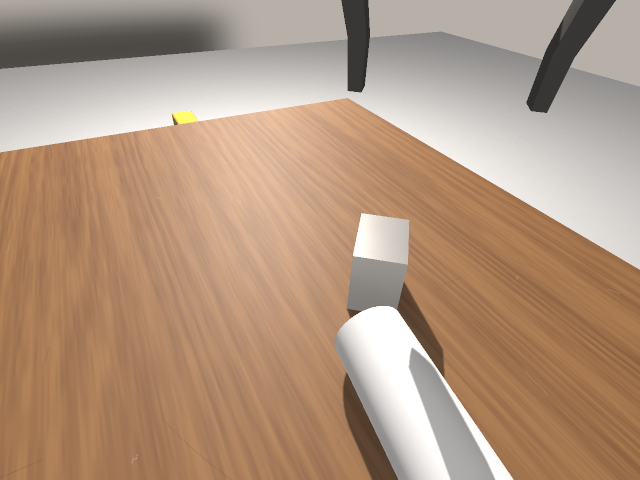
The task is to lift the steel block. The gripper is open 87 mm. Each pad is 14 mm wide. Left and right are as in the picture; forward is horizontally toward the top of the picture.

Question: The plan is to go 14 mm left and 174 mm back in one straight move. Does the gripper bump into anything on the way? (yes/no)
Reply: no
